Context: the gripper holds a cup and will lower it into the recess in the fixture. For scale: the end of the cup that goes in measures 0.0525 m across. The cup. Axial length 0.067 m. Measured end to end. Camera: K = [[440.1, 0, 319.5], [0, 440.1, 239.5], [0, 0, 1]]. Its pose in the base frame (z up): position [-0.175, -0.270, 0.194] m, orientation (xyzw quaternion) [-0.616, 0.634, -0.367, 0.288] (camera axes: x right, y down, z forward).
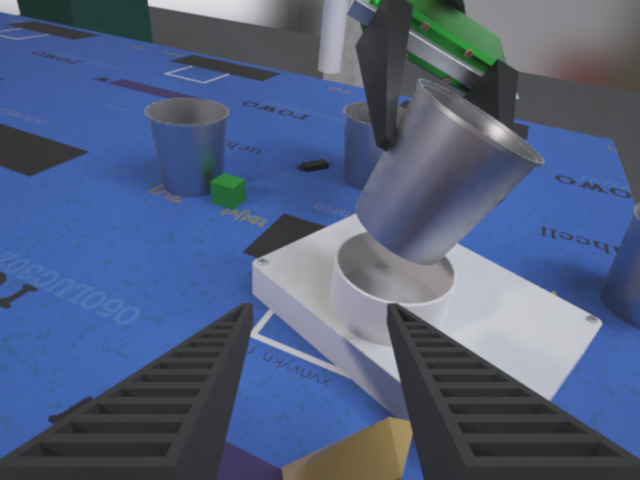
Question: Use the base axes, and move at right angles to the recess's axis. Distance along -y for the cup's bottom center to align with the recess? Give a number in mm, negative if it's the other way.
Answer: 0

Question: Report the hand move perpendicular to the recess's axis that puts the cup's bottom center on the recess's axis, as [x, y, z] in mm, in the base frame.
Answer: [-6.8, -0.4, 0.0]

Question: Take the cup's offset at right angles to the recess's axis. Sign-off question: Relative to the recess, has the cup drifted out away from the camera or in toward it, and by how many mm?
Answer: Out away from the camera, 6 mm

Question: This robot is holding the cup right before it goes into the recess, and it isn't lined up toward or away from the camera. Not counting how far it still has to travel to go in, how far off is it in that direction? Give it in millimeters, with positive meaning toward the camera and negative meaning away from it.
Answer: -6 mm

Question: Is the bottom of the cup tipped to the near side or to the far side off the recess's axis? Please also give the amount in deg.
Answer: Near side, 7 deg

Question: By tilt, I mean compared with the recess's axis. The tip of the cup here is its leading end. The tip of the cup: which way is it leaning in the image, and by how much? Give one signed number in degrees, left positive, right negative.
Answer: 22°

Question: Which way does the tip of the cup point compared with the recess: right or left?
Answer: Left

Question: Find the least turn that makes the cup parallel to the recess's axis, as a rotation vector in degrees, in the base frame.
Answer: [-23, 2, 0]
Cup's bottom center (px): (398, 229)
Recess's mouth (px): (395, 263)
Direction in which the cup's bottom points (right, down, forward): [-0.47, 0.73, 0.50]
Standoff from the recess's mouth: 17 mm
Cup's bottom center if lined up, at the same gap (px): (401, 237)
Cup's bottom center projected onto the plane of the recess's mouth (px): (392, 256)
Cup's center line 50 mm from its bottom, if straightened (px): (418, 139)
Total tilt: 23 deg
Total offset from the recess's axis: 7 mm
